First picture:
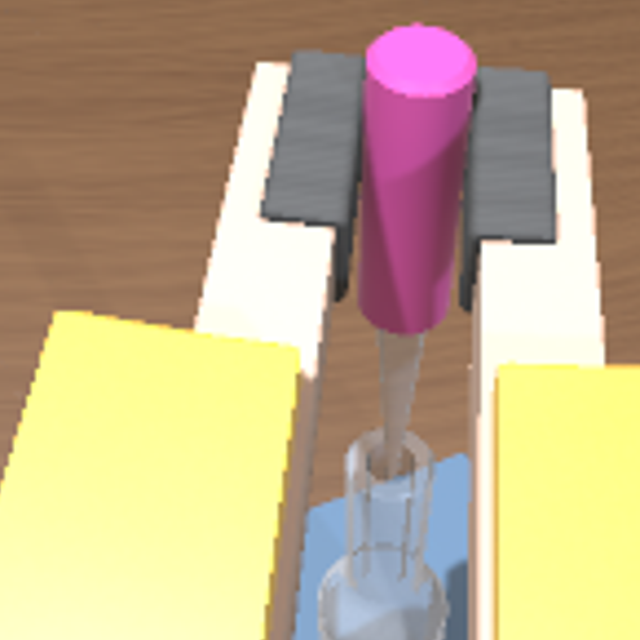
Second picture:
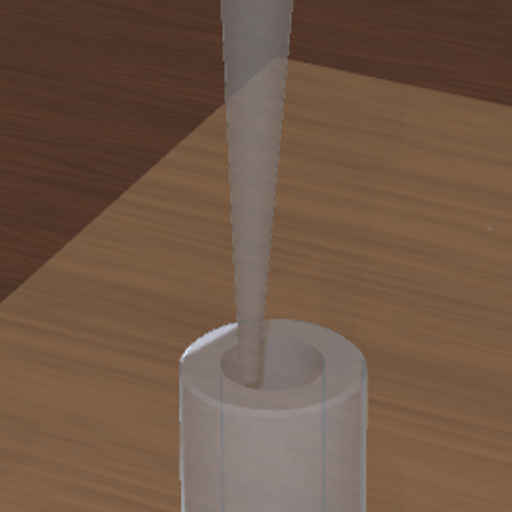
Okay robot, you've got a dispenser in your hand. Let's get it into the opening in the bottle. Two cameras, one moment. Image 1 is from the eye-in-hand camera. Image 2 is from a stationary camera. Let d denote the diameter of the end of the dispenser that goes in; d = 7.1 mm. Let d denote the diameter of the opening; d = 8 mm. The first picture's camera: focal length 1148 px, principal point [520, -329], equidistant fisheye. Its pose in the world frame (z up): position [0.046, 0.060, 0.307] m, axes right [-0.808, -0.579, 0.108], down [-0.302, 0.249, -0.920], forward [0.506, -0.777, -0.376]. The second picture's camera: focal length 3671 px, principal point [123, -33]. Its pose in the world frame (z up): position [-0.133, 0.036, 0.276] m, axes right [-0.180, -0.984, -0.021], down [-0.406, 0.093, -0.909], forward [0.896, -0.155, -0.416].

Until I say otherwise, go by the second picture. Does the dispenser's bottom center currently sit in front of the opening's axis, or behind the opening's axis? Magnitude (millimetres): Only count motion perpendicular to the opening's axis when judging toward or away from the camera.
In front, 2.5 mm
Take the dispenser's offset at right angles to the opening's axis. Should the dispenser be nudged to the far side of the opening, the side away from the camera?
Yes
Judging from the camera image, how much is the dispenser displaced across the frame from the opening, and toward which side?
1.8 mm toward the left
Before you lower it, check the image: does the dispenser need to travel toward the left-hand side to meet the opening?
No
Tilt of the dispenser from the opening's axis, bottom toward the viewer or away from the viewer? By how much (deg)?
Toward, 1.7 deg
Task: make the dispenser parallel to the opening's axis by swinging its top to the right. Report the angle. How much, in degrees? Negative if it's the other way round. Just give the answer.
-1.4
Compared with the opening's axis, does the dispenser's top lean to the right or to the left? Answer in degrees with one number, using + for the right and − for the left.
+1.4
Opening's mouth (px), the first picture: [391, 461]
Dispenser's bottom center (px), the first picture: [391, 477]
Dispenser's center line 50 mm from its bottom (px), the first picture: [404, 291]
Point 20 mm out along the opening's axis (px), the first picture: [394, 401]
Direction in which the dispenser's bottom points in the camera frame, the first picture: [-0.11, 0.93, 0.34]
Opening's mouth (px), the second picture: [272, 363]
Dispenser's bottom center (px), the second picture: [248, 378]
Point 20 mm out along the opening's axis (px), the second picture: [271, 128]
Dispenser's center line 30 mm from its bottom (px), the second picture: [256, 12]
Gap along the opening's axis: 0.2 mm
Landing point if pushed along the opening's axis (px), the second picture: [248, 380]
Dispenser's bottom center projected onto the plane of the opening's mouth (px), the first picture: [391, 477]
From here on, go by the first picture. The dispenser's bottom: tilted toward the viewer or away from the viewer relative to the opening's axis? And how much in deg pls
Toward, 2.2 deg
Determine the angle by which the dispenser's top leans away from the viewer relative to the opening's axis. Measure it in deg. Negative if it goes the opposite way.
+2.2
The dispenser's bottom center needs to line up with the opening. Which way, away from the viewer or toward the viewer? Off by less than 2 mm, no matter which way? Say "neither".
Away
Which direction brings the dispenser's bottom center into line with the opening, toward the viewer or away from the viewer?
Away
